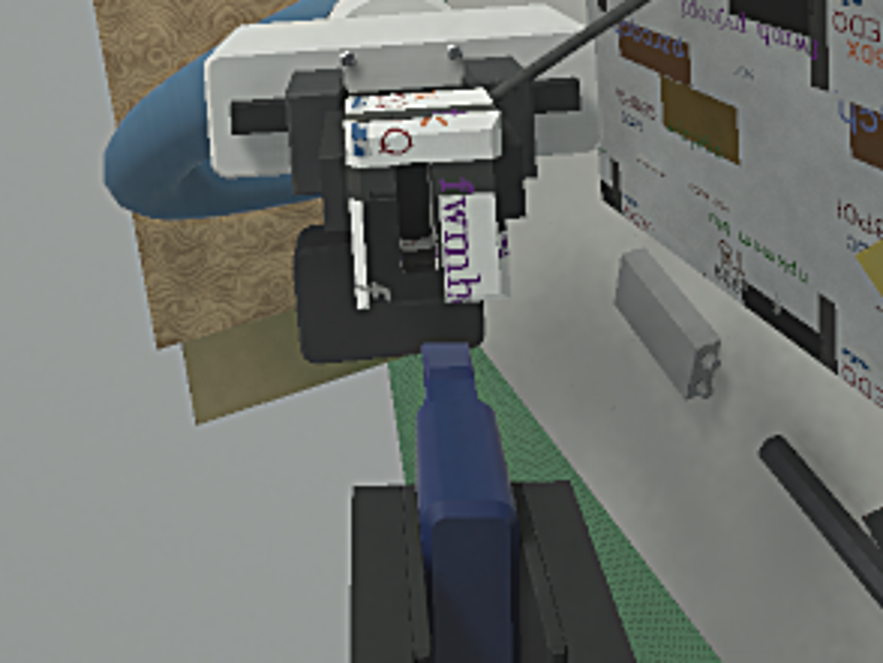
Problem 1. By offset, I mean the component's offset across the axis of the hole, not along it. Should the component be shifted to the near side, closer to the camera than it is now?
Yes
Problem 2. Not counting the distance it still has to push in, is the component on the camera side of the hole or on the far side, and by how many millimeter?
On the far side, 5.6 mm.
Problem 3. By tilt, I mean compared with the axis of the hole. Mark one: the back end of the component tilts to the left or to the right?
left
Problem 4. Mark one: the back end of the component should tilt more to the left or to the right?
right
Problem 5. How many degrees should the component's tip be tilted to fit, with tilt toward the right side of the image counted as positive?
-2°
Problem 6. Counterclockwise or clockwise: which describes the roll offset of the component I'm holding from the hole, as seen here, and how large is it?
Clockwise, 3°.
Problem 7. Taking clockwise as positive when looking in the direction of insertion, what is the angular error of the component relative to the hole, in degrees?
3°
